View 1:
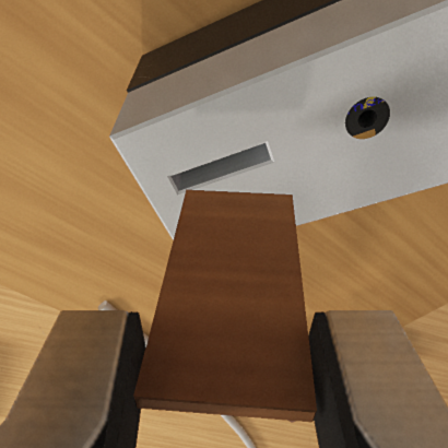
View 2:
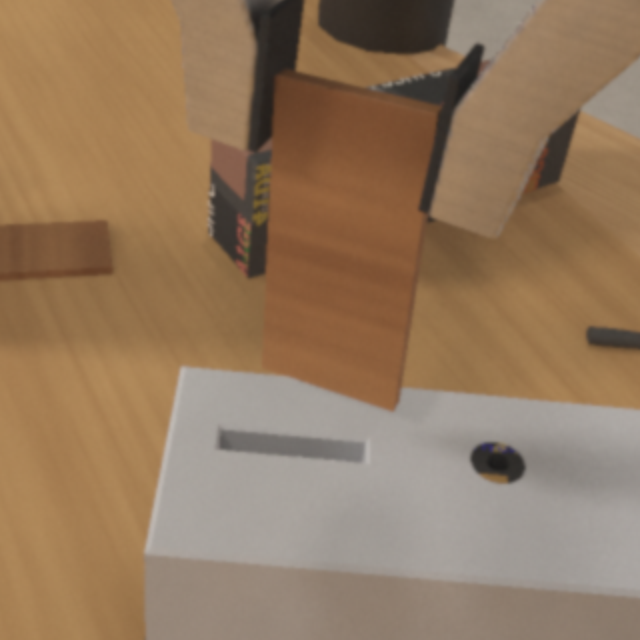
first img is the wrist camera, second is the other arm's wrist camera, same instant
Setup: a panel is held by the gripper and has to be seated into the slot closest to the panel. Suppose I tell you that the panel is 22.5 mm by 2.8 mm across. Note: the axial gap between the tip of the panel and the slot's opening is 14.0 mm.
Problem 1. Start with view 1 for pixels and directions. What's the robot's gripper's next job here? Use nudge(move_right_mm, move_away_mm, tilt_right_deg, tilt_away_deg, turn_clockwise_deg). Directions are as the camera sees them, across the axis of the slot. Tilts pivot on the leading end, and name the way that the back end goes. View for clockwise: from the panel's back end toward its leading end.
nudge(-4.3, 1.6, 3, 3, -22)
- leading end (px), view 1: [238, 197]
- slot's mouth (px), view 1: [219, 169]
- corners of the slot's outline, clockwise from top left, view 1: [170, 177], [265, 143], [271, 161], [178, 192]
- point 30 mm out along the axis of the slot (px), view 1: [217, 253]
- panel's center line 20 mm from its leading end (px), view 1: [234, 256]
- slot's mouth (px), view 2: [293, 443]
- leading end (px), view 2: [329, 385]
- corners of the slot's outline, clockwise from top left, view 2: [221, 426], [366, 440], [366, 460], [218, 447]
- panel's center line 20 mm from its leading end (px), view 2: [339, 281]
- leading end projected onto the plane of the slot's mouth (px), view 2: [320, 446]
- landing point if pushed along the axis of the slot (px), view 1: [237, 163]
